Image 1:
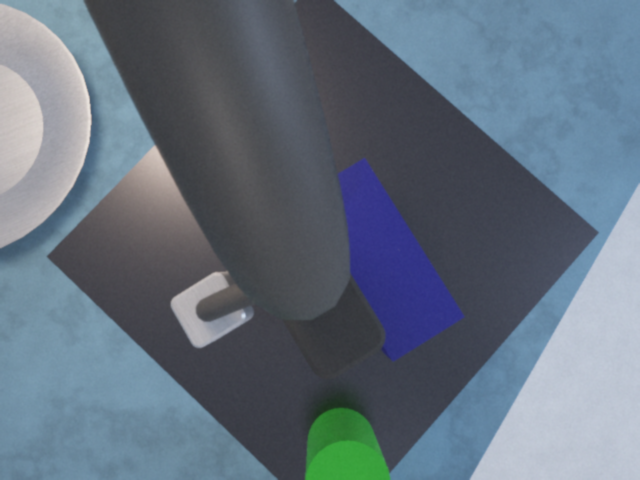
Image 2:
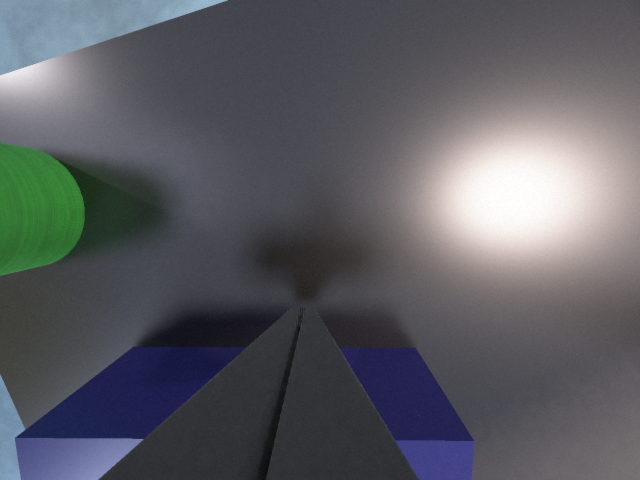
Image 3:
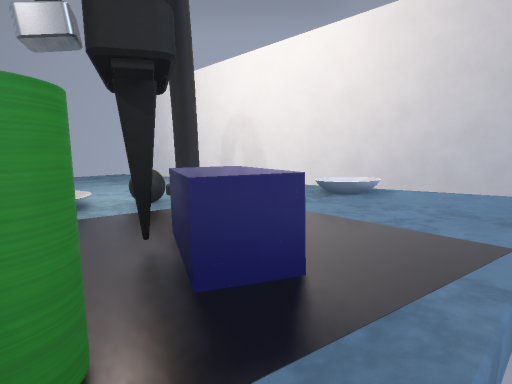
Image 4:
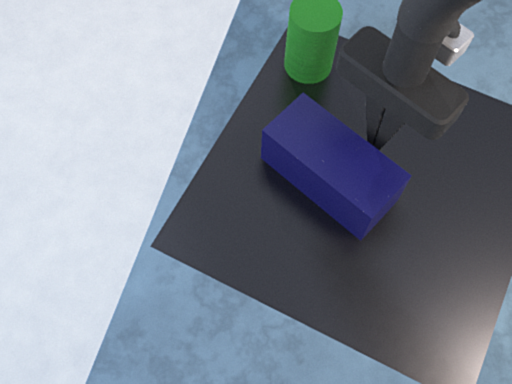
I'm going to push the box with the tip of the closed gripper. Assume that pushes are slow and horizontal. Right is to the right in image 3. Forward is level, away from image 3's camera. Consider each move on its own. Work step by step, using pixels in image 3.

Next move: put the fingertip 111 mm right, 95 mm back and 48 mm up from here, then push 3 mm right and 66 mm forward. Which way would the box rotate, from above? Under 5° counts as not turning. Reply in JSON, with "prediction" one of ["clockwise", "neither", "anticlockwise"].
Center of mass: [222, 209]
Path: [302, 187] to [292, 177]
Looking along the push, its line passes 54 mm right of the center of mass.
Pushing on the right turns it counterclockwise.
Answer: {"prediction": "anticlockwise"}

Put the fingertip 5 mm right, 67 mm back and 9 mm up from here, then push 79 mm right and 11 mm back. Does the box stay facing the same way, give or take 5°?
Center of mass: [222, 209]
Path: [115, 252] to [249, 254]
Looking along the push, its line passes 77 mm right of the center of mass.
Pushing on the right turns it counterclockwise.
Answer: No
